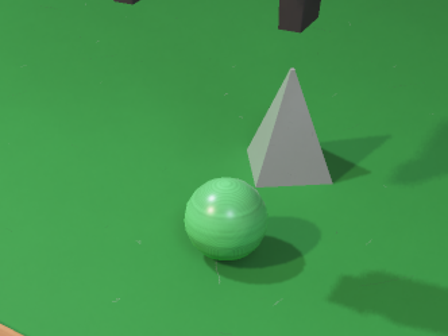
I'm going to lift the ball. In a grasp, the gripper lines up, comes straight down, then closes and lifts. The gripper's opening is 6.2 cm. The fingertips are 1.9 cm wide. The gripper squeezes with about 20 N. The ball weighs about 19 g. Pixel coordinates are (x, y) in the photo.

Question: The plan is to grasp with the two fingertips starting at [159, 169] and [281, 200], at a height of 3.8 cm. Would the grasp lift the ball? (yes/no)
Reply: no
